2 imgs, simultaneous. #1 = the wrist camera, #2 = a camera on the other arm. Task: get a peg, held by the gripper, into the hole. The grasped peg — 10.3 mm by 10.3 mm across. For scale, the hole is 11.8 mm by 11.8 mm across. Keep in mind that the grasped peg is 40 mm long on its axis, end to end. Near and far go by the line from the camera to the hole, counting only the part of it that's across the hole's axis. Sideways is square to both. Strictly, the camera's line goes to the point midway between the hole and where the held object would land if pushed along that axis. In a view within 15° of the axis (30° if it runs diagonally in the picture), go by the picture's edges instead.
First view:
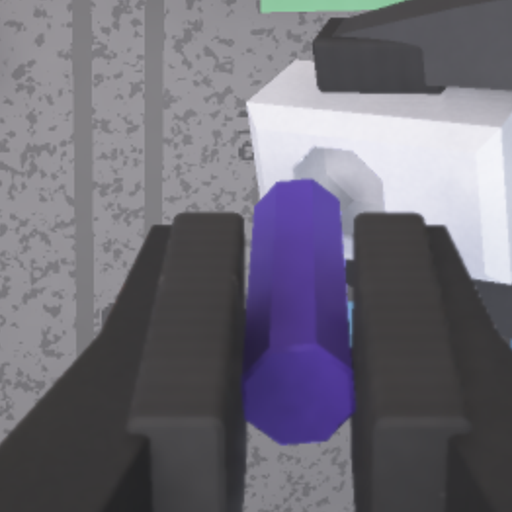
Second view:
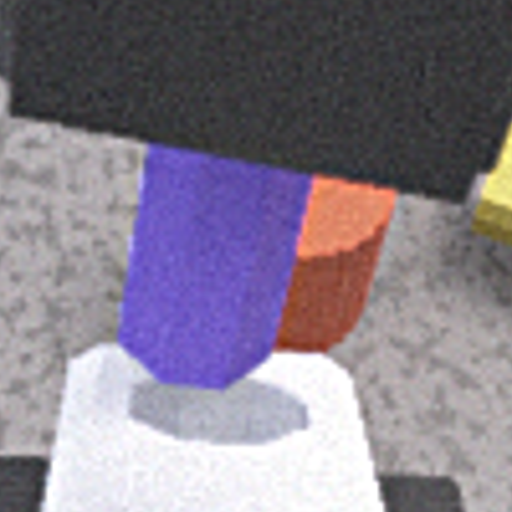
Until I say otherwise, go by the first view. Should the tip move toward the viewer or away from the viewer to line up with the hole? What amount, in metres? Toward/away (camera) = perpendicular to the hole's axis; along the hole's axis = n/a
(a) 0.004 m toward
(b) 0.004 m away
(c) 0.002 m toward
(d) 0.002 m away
a
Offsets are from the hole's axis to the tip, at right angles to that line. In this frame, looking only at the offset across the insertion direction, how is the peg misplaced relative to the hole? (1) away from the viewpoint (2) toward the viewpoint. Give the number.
1
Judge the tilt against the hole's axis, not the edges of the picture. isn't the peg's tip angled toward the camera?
no
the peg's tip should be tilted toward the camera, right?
yes
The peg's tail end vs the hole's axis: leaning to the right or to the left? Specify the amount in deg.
Right, 16°
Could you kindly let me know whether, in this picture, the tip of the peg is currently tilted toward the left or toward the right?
The tip is tilted toward the left.
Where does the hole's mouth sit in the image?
(337, 193)
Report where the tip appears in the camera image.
(298, 217)
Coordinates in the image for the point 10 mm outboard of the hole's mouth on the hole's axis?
(300, 234)
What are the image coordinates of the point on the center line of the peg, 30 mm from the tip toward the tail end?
(298, 343)
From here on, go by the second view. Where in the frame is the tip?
(193, 333)
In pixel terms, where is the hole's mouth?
(219, 406)
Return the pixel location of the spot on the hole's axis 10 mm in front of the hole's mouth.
(228, 262)
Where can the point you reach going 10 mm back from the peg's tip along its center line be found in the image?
(215, 229)
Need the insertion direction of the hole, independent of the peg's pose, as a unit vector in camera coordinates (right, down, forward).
[-0.06, 0.97, 0.23]
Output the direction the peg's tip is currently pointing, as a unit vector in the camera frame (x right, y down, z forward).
[-0.14, 0.75, 0.65]
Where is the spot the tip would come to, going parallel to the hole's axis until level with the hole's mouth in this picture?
(190, 383)
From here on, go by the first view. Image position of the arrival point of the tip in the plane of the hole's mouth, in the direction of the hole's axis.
(311, 203)
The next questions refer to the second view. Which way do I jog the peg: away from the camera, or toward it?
toward
